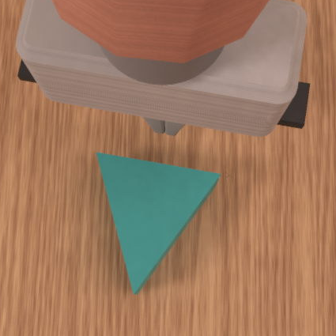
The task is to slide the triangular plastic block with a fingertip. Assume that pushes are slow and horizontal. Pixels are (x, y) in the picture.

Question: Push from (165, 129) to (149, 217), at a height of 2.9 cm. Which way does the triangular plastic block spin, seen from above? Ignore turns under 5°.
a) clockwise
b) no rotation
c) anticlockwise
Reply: b
